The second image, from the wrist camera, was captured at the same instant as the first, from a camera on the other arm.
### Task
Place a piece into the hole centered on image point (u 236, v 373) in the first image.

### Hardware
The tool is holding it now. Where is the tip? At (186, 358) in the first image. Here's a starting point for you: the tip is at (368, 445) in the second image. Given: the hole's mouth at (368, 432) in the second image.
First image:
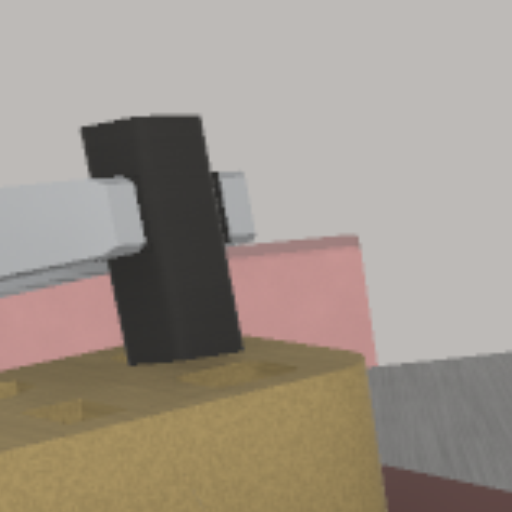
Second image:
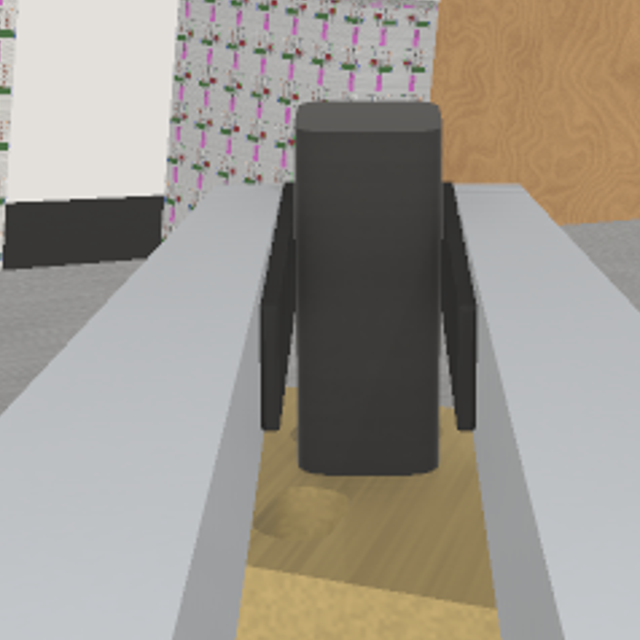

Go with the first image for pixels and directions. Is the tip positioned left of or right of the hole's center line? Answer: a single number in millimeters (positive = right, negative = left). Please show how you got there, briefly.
Tip at (186, 358), hole at (236, 373)
Gap along the axis ≈ 1.7 mm
Pushed straight in, it lands at (189, 370)
Its miss has a component of 46.2 px left
Scale that way ≈ 6.98 px/mm
Offset = 46.2 / 6.98 = 6.6 mm
Answer: -6.6
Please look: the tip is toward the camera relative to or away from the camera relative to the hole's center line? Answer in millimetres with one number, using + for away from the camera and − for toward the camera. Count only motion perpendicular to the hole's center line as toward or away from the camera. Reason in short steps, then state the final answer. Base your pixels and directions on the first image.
The first image: tip at (186, 358), hole at (236, 373)
The second image: tip at (368, 445), hole at (368, 432)
Let g be the gap along the axis, d the offset away from the first image's camera, and s the offset to the right in the first image
s ≈ -6.6 mm
In the first image it looks 3.0 mm out along the axis: 0.98 g + 0.18 d = 3.0
In the second image it looks 0.1 mm across the axis (right is positive): -0.66 d - 0.75 s = 0.1
Solving: g = 1.7 mm, d = 7.3 mm
Answer: 7.3
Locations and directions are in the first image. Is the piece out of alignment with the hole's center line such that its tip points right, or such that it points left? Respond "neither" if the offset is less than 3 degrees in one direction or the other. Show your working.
Tip at (186, 358)
30 mm back along its center line: (145, 144)
If it were straight, that would be at (146, 144)
The difference has a component of 1.6 px left
At about 7.26 px/mm, that's 1.6 / 7.26 = 0.2 mm
Its tail end leans asin(0.2 / 30) = 0° that way
Answer: neither
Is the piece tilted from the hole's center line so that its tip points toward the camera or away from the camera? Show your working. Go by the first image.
If it were straight, the piece would be seen about 80° from end-on
It's seen about 88° from end-on
Its tail end leans 88 - 80 = 8° away from the camera, so its tip points toward the camera
Answer: Toward
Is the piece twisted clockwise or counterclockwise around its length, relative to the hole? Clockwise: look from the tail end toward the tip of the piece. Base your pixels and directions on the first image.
Counterclockwise
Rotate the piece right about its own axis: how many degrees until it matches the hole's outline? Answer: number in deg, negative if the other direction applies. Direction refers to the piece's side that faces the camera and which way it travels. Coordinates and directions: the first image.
-13
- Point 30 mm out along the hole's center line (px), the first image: (197, 156)
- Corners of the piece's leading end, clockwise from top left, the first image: (120, 366), (189, 356), (252, 350), (184, 360)
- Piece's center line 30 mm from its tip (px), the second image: (368, 148)
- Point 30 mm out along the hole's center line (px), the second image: (394, 148)
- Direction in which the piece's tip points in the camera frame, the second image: [0.00, 0.97, 0.24]
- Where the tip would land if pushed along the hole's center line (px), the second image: (366, 462)
